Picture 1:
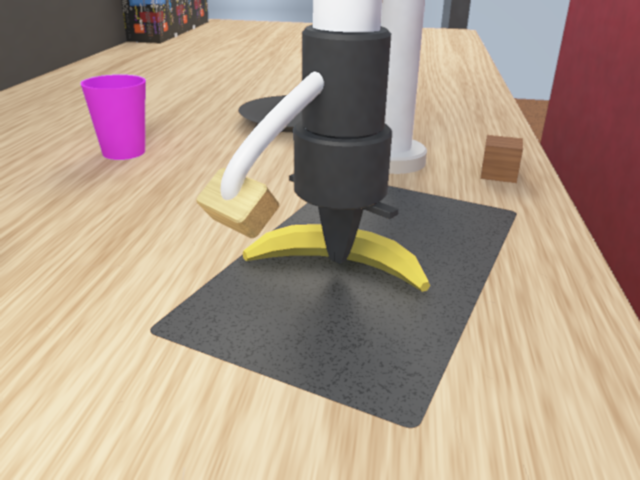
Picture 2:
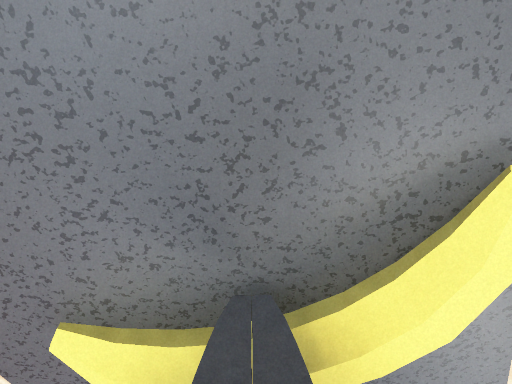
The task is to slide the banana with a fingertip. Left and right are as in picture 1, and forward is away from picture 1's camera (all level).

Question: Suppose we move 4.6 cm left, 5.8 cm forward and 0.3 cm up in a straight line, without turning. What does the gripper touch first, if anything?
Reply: The banana
